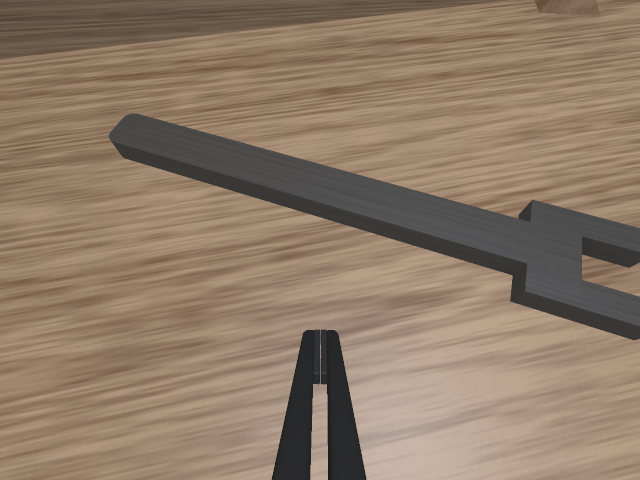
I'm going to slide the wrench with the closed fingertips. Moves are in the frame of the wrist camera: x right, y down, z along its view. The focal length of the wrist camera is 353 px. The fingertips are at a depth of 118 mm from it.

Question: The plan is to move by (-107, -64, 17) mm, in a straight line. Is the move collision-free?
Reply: Yes.
